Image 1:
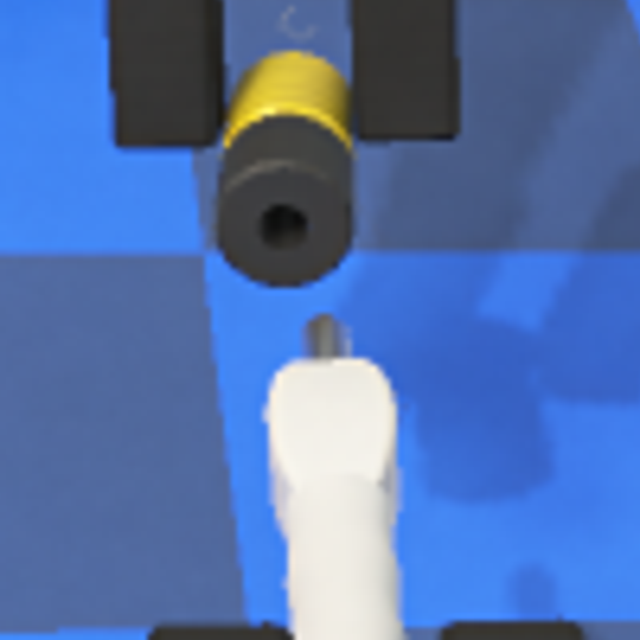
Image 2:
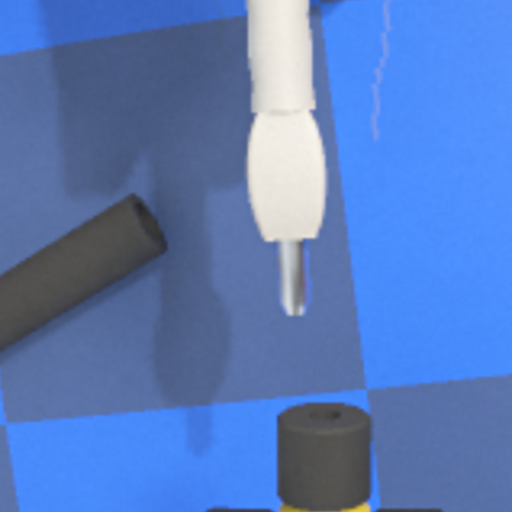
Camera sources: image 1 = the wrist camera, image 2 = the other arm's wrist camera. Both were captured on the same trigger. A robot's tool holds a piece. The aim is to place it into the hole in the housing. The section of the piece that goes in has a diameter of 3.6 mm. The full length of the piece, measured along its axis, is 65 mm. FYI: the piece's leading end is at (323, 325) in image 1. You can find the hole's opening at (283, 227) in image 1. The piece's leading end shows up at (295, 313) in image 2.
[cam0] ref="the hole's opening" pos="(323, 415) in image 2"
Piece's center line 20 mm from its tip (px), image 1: (336, 493)
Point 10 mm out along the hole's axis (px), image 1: (278, 288)
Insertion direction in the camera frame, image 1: [0.01, -0.42, 0.91]
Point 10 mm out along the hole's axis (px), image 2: (323, 328)
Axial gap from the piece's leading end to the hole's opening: 11.0 mm
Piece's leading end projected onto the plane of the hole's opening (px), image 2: (296, 407)
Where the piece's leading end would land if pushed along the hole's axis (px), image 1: (326, 257)
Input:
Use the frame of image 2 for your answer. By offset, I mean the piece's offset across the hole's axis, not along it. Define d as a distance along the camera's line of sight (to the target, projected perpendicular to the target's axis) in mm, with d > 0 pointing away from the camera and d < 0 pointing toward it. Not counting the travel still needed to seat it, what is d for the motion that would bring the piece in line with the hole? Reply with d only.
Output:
-2.7
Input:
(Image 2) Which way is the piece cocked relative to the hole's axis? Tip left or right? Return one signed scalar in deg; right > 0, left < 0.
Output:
+3
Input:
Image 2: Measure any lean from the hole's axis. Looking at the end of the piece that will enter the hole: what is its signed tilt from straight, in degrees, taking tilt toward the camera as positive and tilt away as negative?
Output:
6°
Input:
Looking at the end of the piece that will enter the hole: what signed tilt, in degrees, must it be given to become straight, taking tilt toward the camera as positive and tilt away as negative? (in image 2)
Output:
-6°
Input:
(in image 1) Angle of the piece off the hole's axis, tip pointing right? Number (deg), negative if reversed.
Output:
-4
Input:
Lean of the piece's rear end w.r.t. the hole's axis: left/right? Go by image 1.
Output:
Right
